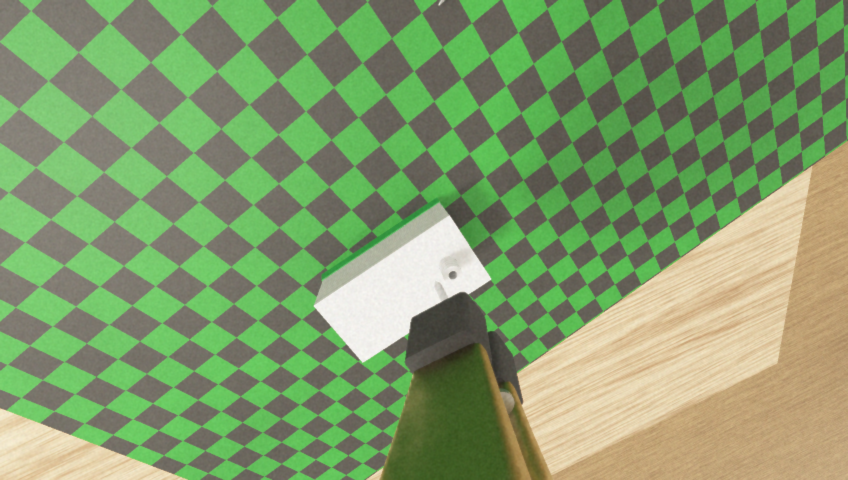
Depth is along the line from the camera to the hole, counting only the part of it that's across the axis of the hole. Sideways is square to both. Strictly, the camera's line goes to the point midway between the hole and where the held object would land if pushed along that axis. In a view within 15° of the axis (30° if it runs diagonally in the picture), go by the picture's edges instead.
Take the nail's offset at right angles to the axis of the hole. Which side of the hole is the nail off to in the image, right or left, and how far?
Left, 6 mm
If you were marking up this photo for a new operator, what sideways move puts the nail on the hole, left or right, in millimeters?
Right, 6 mm
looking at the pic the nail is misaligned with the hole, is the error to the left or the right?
to the left
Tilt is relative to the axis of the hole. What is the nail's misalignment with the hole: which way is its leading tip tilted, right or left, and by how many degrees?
Left, 3 degrees
